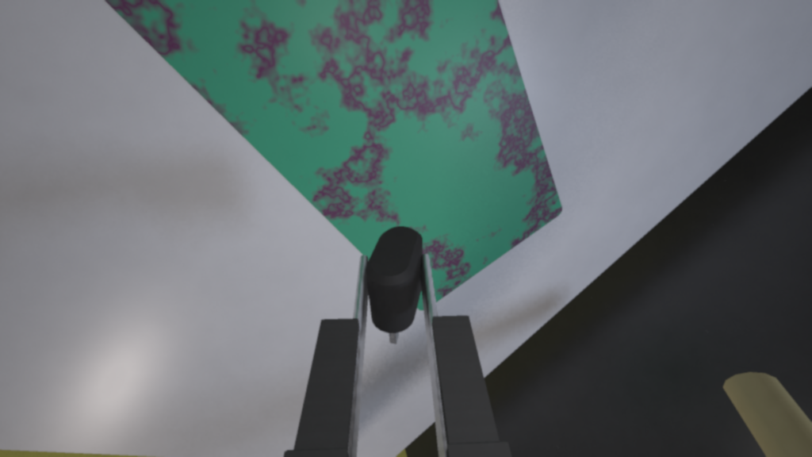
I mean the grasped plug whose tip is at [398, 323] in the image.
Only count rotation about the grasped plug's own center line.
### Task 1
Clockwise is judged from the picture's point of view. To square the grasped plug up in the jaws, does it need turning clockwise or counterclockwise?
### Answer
Counterclockwise
